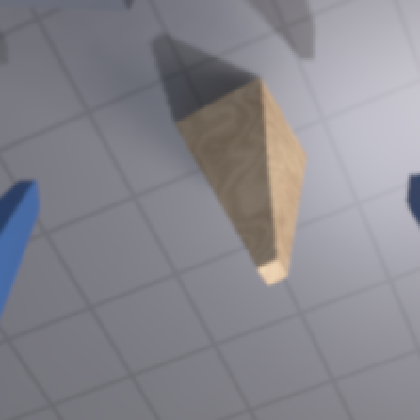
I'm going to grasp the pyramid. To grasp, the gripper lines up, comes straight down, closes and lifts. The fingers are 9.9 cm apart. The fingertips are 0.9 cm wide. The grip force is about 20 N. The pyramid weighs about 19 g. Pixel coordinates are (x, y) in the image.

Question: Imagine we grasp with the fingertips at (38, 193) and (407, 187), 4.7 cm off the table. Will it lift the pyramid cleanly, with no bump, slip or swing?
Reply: No.
